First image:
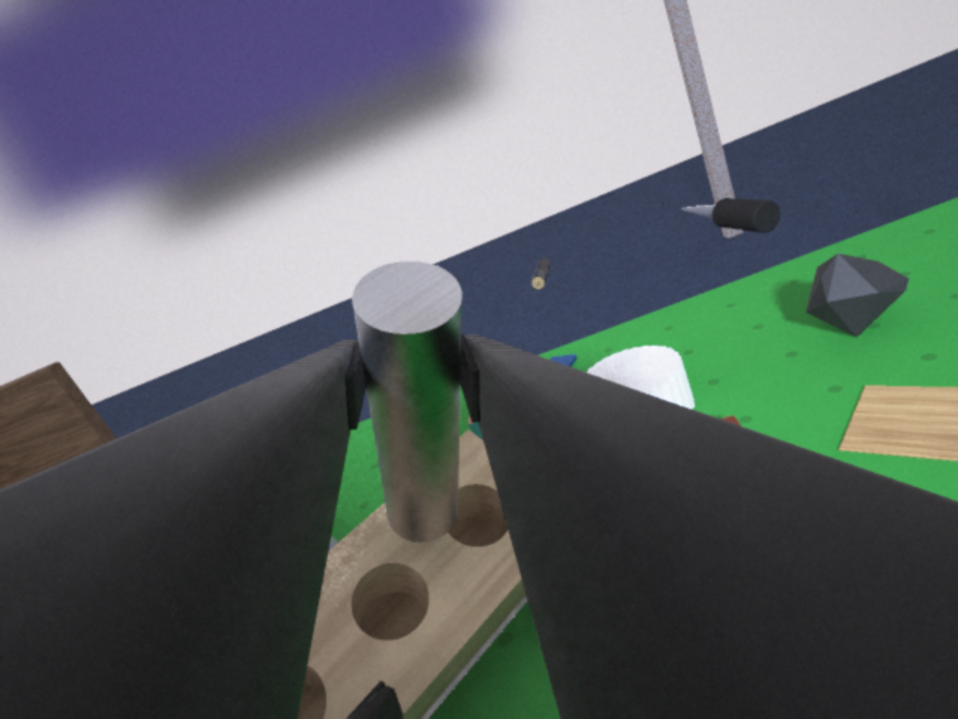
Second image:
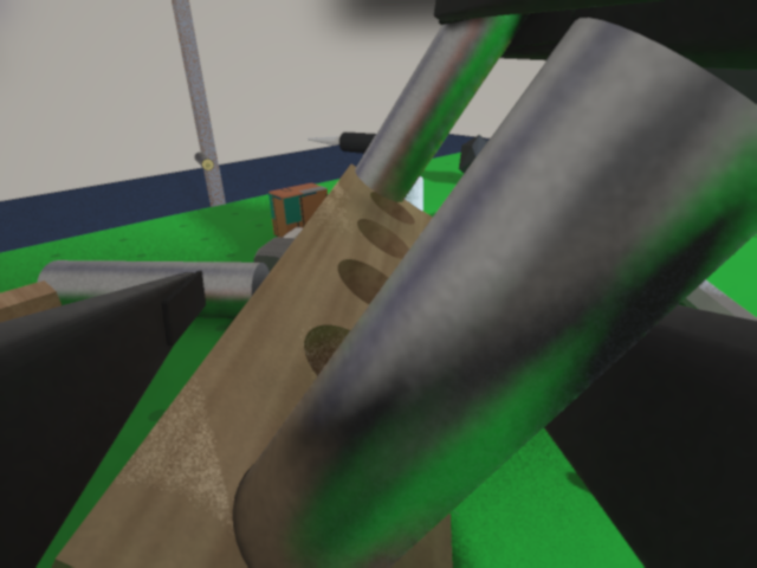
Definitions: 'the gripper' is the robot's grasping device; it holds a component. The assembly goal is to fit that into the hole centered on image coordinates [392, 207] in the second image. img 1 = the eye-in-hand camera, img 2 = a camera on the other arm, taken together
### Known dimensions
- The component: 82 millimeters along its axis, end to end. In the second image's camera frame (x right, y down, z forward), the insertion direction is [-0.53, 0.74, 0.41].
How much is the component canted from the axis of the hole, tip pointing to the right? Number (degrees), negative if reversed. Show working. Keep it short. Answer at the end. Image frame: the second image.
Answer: Tip at (379, 184)
50 mm back along its center line: (463, 53)
If it were straight, that would be at (464, 53)
The difference has a component of 1.0 px to the left
At about 3.2 px/mm, that's 1.0 / 3.2 = 0.3 mm
Its tail end leans asin(0.3 / 50) = 0° that way
Answer: 0
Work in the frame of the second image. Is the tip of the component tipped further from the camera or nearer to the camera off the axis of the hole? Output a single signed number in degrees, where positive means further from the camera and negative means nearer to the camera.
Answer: 1
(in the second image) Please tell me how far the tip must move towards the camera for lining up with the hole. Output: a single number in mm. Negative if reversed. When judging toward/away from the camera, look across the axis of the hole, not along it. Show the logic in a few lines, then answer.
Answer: The second image: tip at (379, 184), hole at (392, 207)
The first image: tip at (422, 509), hole at (476, 514)
Let g be the gap along the axis, d the offset away from the second image's camera, and s the offset to the right in the second image
s ≈ -8.8 mm
In the second image it looks 4.2 mm out along the axis: 0.96 g + 0.28 d + 0.01 s = 4.2
In the first image it looks -15.7 mm across the axis (right is positive): 0.66 d + 0.75 s = -15.7
Solving: g = 8.5 mm, d = -13.8 mm
Answer: -13.8
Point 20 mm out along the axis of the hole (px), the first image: (480, 478)
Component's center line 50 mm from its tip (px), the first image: (414, 400)
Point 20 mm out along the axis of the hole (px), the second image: (421, 165)
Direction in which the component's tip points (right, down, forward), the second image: [-0.52, 0.74, 0.43]
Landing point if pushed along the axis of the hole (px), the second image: (367, 203)
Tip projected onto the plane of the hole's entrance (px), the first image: (423, 523)
